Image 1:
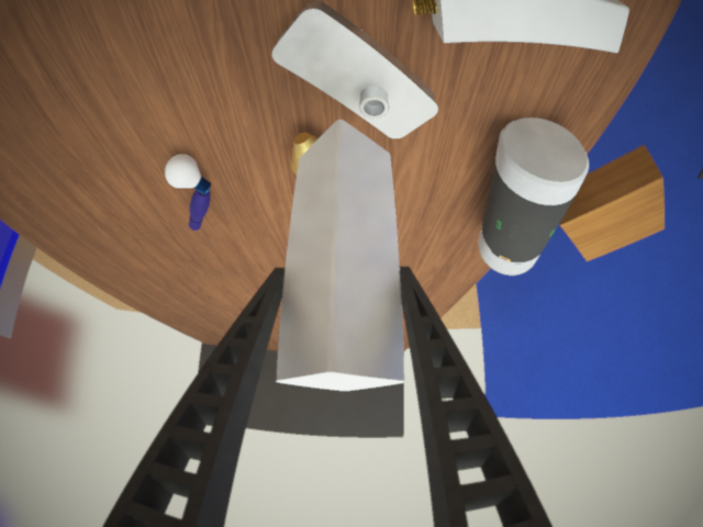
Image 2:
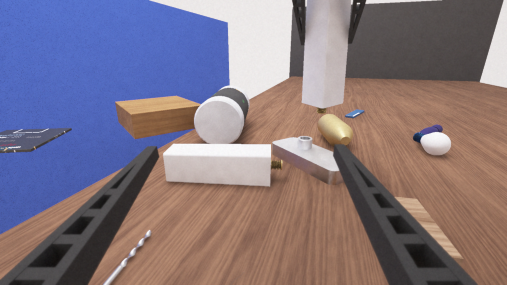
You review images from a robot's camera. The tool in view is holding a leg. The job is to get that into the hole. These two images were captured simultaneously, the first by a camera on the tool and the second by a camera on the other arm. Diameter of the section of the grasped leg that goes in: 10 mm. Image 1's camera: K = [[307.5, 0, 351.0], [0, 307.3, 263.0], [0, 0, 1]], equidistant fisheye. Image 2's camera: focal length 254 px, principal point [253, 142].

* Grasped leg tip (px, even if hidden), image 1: [344, 143]
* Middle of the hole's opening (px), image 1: [374, 108]
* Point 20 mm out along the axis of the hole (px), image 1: [375, 131]
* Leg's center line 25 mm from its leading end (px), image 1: [343, 180]
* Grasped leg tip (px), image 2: [321, 112]
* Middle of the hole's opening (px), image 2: [305, 138]
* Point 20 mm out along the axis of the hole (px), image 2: [306, 120]
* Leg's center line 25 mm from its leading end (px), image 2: [323, 88]
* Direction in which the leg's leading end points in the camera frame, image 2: [0.05, 0.91, 0.40]
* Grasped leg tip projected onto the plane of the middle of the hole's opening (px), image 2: [318, 139]
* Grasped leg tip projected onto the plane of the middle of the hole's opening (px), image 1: [346, 106]
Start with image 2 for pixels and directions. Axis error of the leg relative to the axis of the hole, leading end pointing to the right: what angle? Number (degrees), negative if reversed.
2
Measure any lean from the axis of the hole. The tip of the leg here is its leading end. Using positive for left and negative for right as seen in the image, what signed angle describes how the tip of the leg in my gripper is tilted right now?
-2°
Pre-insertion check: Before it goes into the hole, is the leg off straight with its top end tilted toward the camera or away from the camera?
Its top end is tilted 5° toward the camera.
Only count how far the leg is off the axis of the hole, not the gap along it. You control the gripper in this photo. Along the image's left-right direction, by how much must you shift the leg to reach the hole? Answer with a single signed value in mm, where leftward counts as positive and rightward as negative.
+14.3 mm
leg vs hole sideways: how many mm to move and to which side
14.3 mm, left
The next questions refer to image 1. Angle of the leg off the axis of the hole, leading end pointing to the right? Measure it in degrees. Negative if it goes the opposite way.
-1
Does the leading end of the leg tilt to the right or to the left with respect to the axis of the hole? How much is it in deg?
1° left
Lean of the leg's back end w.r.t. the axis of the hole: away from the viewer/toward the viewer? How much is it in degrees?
5° toward
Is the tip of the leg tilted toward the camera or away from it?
away
